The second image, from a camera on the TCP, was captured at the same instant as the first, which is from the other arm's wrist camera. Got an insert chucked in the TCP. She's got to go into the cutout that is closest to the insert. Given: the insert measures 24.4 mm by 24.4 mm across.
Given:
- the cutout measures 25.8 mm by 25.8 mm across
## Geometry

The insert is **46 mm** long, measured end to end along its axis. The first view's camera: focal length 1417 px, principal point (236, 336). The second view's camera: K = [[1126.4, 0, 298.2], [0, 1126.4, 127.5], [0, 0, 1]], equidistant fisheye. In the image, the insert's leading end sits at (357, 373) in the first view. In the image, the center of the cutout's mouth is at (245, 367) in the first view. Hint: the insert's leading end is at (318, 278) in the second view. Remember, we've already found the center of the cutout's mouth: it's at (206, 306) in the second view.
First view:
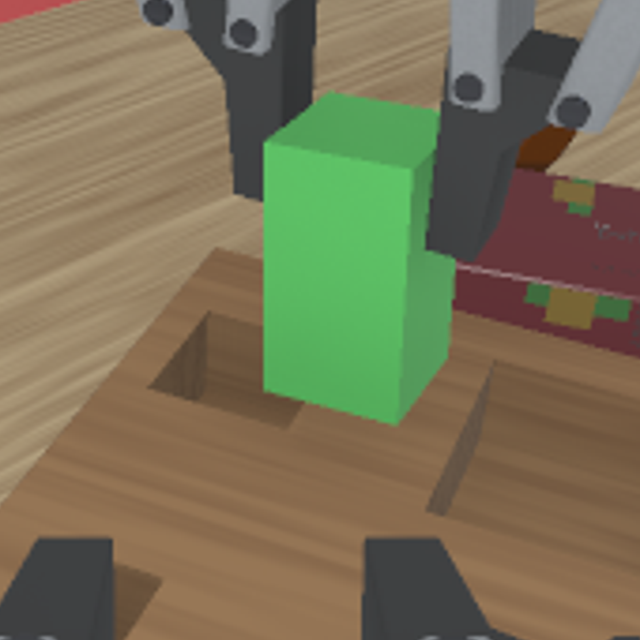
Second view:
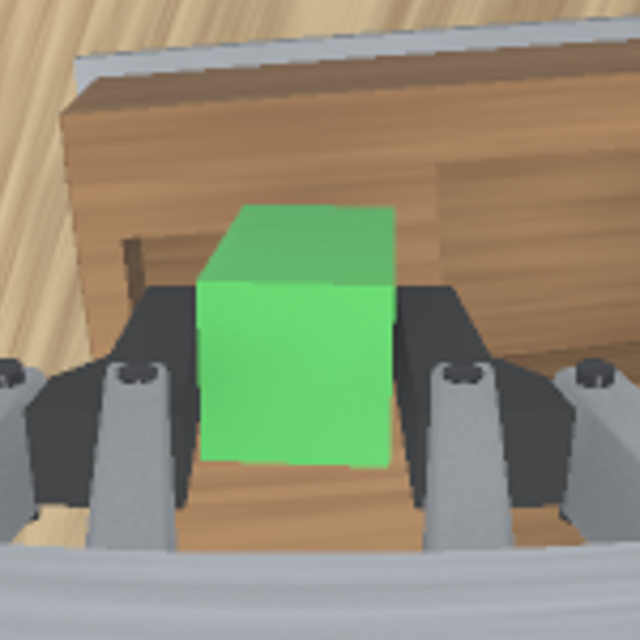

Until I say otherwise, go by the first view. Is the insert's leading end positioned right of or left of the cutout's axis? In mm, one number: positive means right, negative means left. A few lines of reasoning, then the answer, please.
Tip at (357, 373), cutout at (245, 367)
Gap along the axis ≈ 2.1 mm
Pushed straight in, it lands at (356, 382)
Its miss has a component of 111.7 px right
Scale that way ≈ 5.71 px/mm
Offset = 111.7 / 5.71 = 19.6 mm
Answer: 19.6
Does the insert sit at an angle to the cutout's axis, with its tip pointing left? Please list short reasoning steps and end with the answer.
Tip at (357, 373)
30 mm back along its center line: (364, 217)
If it were straight, that would be at (374, 227)
The difference has a component of 10.7 px left
At about 6.19 px/mm, that's 10.7 / 6.19 = 1.7 mm
Its tail end leans asin(1.7 / 30) = 3° that way, so its tip points right
Answer: no
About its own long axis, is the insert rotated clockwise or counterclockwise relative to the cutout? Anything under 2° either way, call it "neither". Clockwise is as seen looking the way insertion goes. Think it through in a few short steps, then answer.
Across its tip, its midline runs from (294, 357) to (423, 390)
Matched to the cutout, that would run from (291, 359) to (425, 387)
So it's rolled about 4° clockwise
Answer: clockwise
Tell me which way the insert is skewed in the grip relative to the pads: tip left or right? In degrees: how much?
right, 5°
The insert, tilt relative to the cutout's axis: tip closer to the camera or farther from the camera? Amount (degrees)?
closer, 6°
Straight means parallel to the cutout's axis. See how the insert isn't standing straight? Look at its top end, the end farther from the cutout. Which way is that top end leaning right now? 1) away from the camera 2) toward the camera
1
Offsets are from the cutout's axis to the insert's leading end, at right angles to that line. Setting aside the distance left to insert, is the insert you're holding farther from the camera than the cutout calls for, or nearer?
Nearer
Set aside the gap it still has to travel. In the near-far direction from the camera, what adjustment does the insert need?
Move it farther from the camera.
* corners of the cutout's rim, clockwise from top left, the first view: (208, 311), (339, 347), (287, 430), (147, 388)
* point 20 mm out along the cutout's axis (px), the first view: (251, 273)
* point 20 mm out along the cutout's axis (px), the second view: (197, 354)
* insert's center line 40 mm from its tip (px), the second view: (298, 361)
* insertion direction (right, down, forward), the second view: [-0.01, -0.21, 0.98]
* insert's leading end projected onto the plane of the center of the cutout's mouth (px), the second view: (318, 273)
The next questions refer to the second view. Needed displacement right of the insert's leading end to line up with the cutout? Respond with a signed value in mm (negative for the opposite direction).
-18.3
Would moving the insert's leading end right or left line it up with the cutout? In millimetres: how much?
left, 18.3 mm
